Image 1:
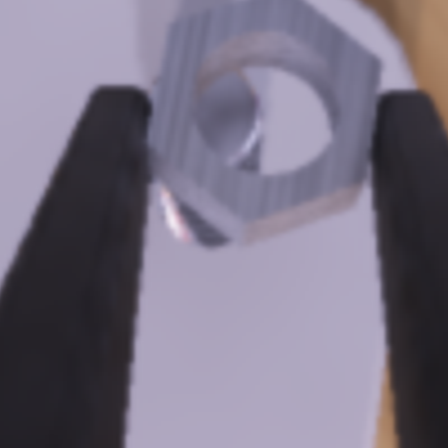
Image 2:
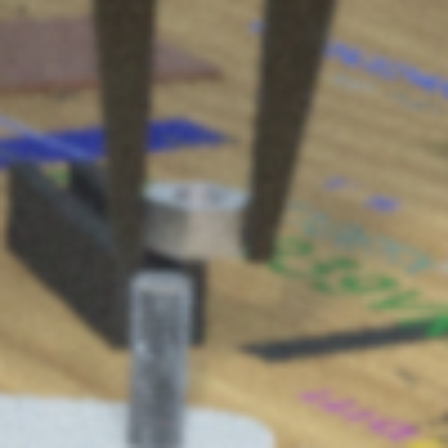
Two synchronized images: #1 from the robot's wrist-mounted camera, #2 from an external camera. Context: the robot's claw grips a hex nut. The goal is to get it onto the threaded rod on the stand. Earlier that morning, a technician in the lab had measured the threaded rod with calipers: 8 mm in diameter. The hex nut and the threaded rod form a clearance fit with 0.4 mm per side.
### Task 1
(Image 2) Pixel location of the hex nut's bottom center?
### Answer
[192, 245]
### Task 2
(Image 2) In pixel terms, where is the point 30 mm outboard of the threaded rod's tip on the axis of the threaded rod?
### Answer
[170, 57]
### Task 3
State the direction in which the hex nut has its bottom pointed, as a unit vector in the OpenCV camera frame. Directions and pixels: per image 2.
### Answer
[-0.10, 0.97, 0.21]
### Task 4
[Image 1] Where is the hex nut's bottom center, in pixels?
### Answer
[260, 133]
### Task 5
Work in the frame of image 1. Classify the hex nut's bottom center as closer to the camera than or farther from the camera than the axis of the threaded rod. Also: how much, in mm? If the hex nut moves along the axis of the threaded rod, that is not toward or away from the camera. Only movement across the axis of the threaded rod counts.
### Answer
3.2 mm closer
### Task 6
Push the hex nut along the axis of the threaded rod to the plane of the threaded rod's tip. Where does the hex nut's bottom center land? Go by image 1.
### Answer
[259, 157]
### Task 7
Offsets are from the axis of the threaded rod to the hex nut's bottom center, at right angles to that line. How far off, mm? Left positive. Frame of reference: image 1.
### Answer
-3.7 mm
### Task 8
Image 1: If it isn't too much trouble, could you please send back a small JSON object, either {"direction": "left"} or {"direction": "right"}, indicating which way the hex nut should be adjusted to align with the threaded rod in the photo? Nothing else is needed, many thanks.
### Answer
{"direction": "left"}
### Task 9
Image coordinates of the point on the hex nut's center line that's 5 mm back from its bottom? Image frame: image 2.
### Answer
[196, 208]
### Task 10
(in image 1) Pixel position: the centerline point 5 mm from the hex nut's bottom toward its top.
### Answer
[264, 110]
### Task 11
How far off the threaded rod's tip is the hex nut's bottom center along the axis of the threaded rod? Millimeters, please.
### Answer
5.6 mm
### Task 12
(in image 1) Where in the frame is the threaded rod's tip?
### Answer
[201, 112]
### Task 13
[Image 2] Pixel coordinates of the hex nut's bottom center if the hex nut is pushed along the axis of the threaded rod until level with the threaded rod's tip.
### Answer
[191, 286]
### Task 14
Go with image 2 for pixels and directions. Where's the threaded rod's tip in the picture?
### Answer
[161, 279]
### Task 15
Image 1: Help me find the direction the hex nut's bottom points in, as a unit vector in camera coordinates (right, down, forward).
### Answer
[-0.17, 0.42, 0.89]
